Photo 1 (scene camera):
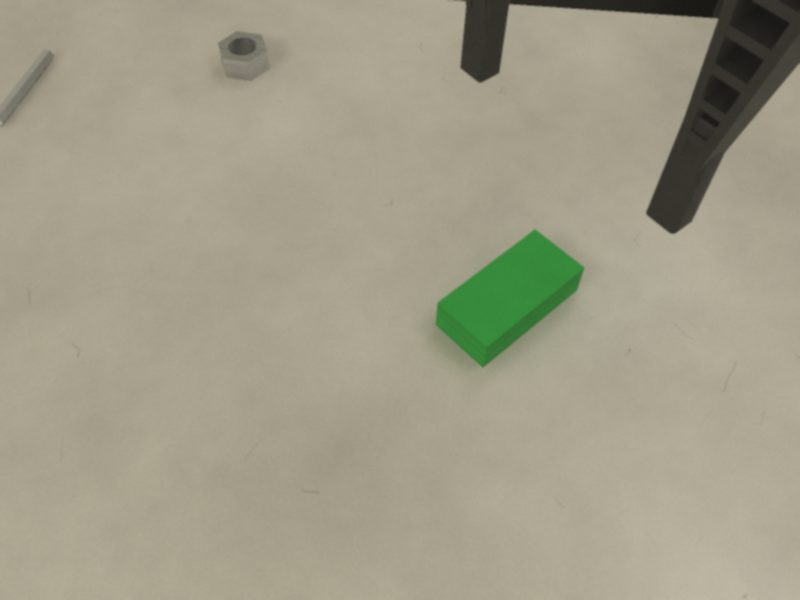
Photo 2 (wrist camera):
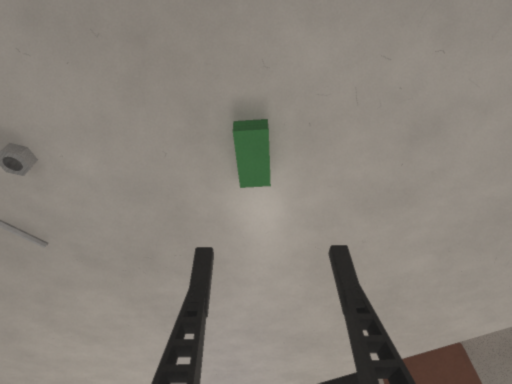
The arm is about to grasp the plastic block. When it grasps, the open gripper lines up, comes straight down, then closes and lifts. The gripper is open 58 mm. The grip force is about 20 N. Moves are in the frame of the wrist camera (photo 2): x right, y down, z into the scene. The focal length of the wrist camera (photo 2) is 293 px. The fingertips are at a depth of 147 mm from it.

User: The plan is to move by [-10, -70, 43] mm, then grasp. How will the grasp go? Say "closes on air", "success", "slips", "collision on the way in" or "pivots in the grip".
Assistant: success

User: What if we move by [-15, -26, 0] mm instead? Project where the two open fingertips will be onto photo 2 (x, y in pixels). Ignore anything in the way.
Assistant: [183, 198] and [299, 197]

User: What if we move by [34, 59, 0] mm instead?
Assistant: [282, 368] and [396, 365]

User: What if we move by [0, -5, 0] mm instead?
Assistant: [213, 241] and [328, 240]

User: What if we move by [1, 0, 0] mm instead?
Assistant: [215, 251] and [330, 249]

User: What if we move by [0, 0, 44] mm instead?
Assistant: [223, 237] and [312, 236]

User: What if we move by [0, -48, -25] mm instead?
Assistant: [205, 148] and [343, 147]

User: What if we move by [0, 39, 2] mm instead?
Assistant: [214, 326] and [327, 324]

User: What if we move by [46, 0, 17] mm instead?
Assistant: [299, 244] and [402, 243]
